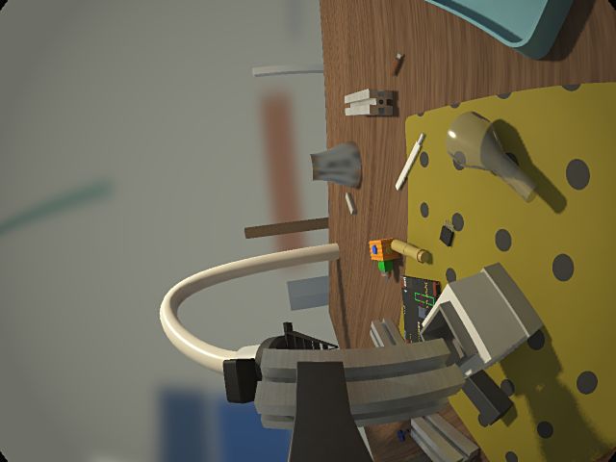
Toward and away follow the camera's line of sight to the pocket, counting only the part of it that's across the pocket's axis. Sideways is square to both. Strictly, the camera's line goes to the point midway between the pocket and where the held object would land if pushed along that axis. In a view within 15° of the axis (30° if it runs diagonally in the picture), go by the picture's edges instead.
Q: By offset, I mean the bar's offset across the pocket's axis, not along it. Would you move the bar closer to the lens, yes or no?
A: No
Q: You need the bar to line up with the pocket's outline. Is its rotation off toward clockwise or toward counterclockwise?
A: It's off toward counterclockwise.
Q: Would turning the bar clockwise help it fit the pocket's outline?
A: Yes.
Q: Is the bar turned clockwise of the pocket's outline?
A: No.
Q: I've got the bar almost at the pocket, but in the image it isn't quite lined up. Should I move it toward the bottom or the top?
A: top
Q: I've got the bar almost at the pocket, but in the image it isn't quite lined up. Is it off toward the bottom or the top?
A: bottom
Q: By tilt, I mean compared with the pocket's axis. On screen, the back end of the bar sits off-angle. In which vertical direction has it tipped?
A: Up
